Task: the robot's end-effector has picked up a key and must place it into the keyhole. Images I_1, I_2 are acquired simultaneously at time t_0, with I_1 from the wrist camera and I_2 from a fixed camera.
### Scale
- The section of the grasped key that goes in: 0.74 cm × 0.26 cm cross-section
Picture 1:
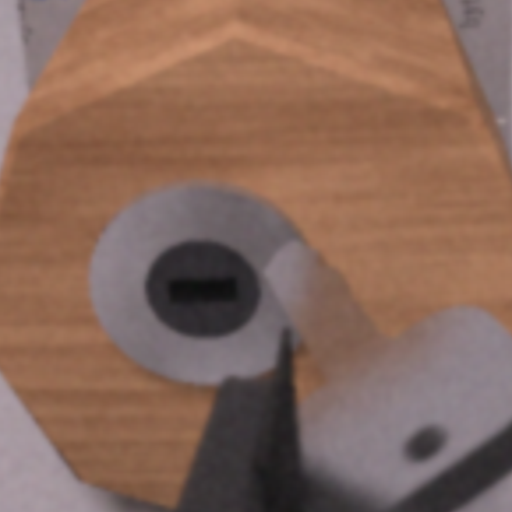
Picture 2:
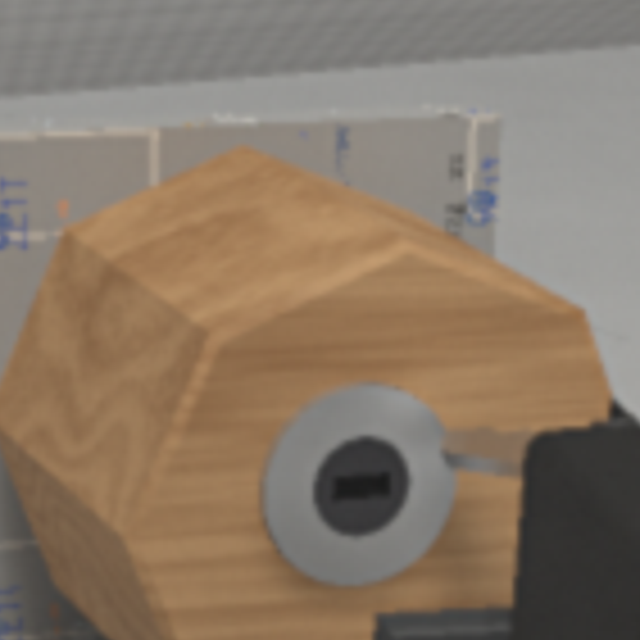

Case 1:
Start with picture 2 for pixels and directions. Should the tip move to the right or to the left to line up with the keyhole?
Left

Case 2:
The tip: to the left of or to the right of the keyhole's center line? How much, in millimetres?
Right, 11.0 mm

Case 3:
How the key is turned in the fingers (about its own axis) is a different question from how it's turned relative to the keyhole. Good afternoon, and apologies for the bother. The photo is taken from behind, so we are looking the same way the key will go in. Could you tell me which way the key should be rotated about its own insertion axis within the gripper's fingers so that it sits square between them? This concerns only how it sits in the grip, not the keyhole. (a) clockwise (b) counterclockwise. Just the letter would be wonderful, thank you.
a

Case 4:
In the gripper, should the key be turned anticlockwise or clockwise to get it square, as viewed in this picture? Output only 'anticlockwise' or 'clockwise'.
clockwise

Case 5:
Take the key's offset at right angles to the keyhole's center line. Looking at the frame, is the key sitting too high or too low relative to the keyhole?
Too high

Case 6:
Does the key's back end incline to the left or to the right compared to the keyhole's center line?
Right

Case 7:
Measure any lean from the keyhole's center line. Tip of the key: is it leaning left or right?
Left.

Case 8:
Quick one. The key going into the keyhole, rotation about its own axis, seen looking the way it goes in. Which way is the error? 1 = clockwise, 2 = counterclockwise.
2

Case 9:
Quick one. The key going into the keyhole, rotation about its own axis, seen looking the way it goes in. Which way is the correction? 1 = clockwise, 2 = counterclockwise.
1

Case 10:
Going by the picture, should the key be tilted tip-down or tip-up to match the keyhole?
tip-up
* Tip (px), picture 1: (292, 253)
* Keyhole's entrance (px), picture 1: (202, 290)
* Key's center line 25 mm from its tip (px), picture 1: (350, 337)
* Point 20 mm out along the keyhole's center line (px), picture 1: (188, 391)
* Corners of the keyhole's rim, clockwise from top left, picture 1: (166, 279), (236, 277), (238, 301), (169, 303)
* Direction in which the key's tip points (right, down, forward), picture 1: [-0.33, -0.16, 0.93]
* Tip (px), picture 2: (450, 441)
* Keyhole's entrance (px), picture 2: (361, 486)
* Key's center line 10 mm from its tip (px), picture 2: (498, 448)
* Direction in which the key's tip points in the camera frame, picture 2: [-0.59, -0.10, 0.80]
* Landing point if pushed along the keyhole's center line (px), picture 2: (441, 435)
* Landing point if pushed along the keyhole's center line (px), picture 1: (292, 240)

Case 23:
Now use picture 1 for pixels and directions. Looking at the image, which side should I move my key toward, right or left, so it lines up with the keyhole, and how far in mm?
Left, 9.7 mm

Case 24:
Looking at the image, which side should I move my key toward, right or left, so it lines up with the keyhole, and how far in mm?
Left, 9.7 mm
